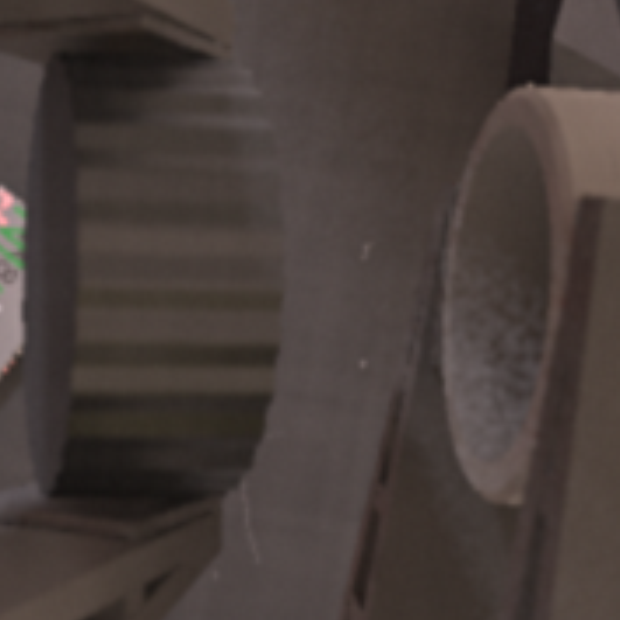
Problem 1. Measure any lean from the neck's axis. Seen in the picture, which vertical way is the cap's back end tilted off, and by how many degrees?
Down, 3°
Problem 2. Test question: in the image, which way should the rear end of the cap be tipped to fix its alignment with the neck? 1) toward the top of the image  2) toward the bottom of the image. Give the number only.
1
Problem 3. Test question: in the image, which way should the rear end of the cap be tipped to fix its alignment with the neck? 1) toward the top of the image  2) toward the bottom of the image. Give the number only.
1
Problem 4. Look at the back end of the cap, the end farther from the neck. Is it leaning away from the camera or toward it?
Toward it
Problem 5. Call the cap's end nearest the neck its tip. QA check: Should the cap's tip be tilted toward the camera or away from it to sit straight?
The tip should be tilted 10° toward the camera.
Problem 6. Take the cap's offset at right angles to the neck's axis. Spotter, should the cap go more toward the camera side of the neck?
Yes
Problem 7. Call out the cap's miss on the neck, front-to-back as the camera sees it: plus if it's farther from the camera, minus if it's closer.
+8 mm
